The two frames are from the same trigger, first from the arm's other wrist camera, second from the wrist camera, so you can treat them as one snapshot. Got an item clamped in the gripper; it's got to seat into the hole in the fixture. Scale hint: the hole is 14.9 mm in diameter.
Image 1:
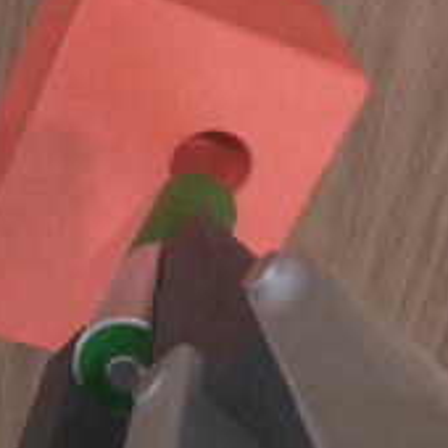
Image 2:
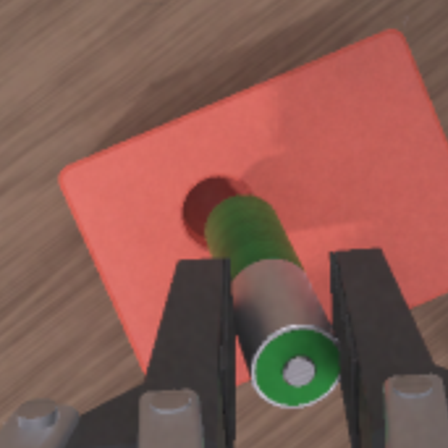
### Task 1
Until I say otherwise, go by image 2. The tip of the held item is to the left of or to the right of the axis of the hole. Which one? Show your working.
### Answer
Leading end at (242, 229), hole at (219, 213)
Gap along the axis ≈ 11.8 mm
Pushed straight in, it lands at (238, 223)
Its miss has a component of 19.2 px to the right
Scale that way ≈ 5.02 px/mm
Offset = 19.2 / 5.02 = 3.8 mm
Answer: right
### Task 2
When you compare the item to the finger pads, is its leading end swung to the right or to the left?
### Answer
left
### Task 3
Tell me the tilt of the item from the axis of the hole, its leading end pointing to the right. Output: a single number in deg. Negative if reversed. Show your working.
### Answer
Leading end at (242, 229)
50 mm back along its center line: (298, 368)
If it were straight, that would be at (262, 261)
The difference has a component of 38.0 px to the right
At about 6.91 px/mm, that's 38.0 / 6.91 = 5.5 mm
Its tail end leans asin(5.5 / 50) = 6° that way, so its leading end points to the left
Answer: -6
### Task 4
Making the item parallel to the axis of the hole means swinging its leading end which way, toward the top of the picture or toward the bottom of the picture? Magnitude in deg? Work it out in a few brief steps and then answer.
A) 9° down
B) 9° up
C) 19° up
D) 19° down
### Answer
Leading end at (242, 229)
50 mm back along its center line: (298, 368)
If it were straight, that would be at (262, 261)
The difference has a component of 111.4 px toward the bottom of the picture
At about 6.87 px/mm, that's 111.4 / 6.87 = 16.2 mm
Its tail end leans asin(16.2 / 50) = 19° that way, so its leading end points toward the top of the picture
Answer: D
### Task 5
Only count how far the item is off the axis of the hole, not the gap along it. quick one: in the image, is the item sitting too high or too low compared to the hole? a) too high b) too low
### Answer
b
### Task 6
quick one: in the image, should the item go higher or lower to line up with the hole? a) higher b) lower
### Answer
a
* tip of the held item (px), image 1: (196, 211)
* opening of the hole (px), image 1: (211, 168)
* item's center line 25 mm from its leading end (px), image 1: (166, 278)
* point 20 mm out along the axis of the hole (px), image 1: (228, 231)
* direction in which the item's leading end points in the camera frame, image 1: [0.14, -0.28, 0.95]
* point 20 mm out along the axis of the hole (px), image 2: (223, 222)
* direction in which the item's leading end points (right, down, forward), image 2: [-0.20, -0.39, 0.90]
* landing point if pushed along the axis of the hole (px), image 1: (188, 175)
